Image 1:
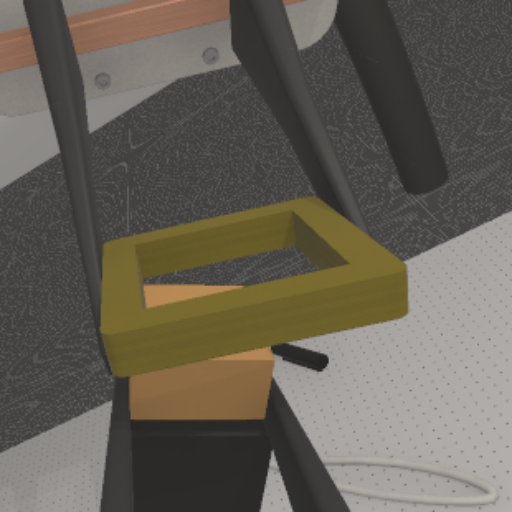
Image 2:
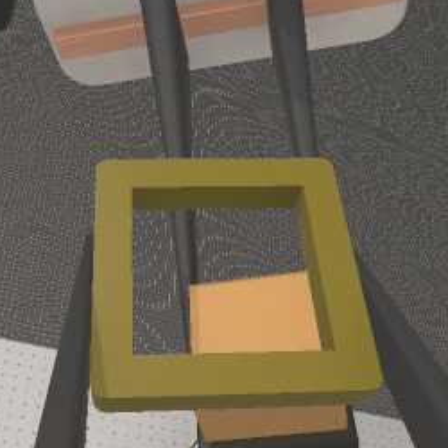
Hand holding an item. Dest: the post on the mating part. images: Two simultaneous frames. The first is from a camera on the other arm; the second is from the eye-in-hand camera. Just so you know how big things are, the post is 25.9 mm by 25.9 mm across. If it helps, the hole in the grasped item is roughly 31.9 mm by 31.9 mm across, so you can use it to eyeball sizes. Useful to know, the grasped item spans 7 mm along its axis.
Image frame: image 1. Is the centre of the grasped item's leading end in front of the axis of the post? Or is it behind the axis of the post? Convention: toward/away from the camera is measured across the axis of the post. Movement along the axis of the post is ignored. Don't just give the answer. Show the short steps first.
Image 1: leading end at [233, 291], post at [195, 312]
Image 2: leading end at [221, 282], post at [259, 330]
Let g be the gap along the axis, d the offset away from image 1's camera, and s the offset to the right in image 1
s ≈ 6.5 mm
In image 1 it looks 4.4 mm out along the axis: 0.85 g + 0.52 d - 0.02 s = 4.4
In image 2 it looks 9.3 mm out along the axis: 0.51 g - 0.83 d + 0.22 s = 9.3
Solving: g = 8.1 mm, d = -4.5 mm
Answer: In front
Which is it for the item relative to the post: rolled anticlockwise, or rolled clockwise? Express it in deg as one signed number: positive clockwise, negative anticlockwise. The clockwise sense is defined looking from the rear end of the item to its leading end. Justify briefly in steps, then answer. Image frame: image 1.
Across its leading end, its midline runs from [111, 318] to [357, 264]
Matched to the post, that would run from [111, 316] to [358, 265]
So it's rolled about 1° anticlockwise
Answer: -1
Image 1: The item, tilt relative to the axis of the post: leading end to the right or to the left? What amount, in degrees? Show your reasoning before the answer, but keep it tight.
Leading end at [233, 291]
10 mm back along its center line: [224, 239]
If it were straight, that would be at [239, 240]
The difference has a component of 14.9 px to the left
At about 5.85 px/mm, that's 14.9 / 5.85 = 2.5 mm
Its rear end leans asin(2.5 / 10) = 14° that way, so its leading end points to the right
Answer: 14 degrees right
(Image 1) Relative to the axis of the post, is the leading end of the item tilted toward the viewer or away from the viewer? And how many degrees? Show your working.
If it were straight, the item would be seen about 61° from end-on
It's seen about 66° from end-on
Its rear end leans 66 - 61 = 5° away from the viewer, so its leading end points toward the viewer
Answer: 5 degrees toward
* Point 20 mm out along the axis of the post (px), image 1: [204, 216]
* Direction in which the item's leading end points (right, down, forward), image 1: [0.21, 0.88, 0.42]
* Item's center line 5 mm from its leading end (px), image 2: [224, 269]
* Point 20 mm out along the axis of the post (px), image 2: [247, 266]
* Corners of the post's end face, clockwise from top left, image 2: [197, 286], [311, 272], [332, 380], [202, 394]
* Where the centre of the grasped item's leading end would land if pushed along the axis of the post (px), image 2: [227, 306]
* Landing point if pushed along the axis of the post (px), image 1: [228, 329]
